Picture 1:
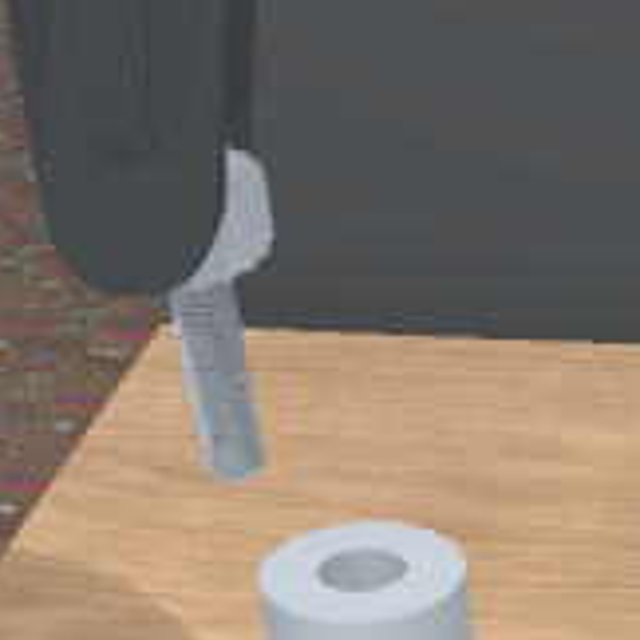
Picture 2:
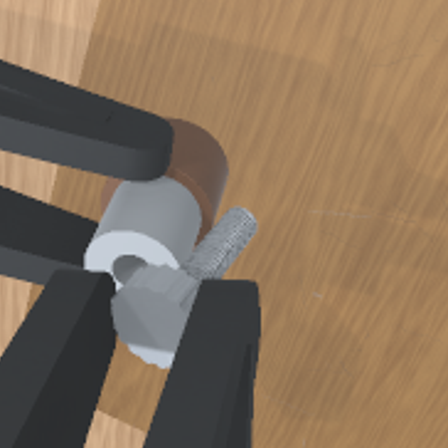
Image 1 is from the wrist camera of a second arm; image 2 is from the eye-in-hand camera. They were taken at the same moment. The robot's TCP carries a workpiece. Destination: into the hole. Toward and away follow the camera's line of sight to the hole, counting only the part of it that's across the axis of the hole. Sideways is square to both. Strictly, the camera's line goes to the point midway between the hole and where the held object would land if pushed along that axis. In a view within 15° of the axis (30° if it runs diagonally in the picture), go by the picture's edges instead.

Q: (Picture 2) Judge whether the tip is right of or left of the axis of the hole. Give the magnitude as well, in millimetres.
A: right, 9.7 mm
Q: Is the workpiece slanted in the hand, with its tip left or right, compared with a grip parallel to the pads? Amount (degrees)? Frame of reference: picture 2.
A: right, 15 degrees
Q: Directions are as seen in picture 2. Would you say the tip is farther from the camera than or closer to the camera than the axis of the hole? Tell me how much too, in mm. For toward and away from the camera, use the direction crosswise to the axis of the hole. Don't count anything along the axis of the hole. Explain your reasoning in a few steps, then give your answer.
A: Picture 2: tip at [241, 221], hole at [132, 271]
Picture 1: tip at [236, 463], hole at [362, 569]
Let g be the gap along the axis, d the offset away from picture 2's camera, and s the offset to the right in picture 2
s ≈ 9.7 mm
In picture 2 it looks -9.5 mm out along the axis: 0.65 g + 0.76 d - 0.05 s = -9.5
In picture 1 it looks 7.2 mm out along the axis: 0.88 g - 0.2 d + 0.43 s = 7.2
Solving: g = 0.6 mm, d = -12.4 mm
=> closer, 12.4 mm
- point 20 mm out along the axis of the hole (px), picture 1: [331, 221]
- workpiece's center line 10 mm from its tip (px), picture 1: [209, 333]
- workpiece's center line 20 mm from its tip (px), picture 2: [154, 328]
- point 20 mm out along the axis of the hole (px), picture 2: [86, 390]
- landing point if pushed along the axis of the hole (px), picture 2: [242, 218]
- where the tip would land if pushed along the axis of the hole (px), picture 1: [237, 472]
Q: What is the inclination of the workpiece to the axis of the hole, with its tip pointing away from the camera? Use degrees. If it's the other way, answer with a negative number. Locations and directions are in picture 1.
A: +15
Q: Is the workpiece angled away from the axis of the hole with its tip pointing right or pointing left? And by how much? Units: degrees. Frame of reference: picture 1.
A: right, 4 degrees
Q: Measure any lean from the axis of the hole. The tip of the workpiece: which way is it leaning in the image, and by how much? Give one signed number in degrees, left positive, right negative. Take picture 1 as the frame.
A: -4°
